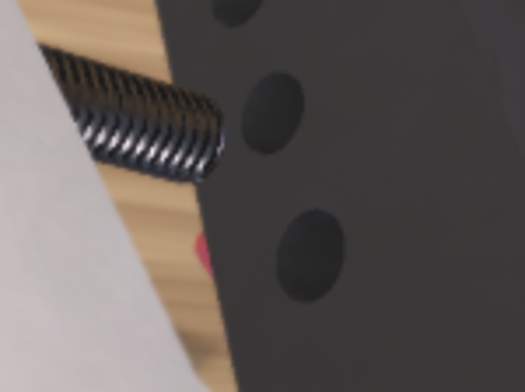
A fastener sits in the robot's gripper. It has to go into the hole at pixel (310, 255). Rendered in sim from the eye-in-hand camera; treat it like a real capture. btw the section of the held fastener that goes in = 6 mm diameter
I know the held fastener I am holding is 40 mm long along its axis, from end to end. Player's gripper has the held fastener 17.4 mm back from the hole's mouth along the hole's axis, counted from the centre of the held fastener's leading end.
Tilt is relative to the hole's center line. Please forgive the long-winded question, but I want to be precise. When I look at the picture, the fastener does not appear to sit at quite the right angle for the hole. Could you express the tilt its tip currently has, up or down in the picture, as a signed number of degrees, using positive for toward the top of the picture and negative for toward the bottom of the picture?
+6°
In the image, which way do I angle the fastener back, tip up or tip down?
Tip down
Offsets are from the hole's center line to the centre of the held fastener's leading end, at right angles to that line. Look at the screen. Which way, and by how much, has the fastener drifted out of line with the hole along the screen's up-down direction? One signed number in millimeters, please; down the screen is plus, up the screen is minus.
-4 mm
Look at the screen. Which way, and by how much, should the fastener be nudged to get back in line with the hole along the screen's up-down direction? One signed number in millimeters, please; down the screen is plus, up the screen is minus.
+4 mm
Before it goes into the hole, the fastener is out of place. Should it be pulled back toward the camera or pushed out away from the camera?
Pushed out
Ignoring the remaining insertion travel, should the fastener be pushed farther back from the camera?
Yes.
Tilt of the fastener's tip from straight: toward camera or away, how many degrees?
Away, 8°
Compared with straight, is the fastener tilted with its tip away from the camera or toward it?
It's tilted with its tip away from the camera.
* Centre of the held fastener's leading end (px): [192, 138]
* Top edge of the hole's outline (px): [326, 211]
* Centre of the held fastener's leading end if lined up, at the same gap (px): [137, 180]
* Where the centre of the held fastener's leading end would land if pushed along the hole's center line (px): [364, 218]
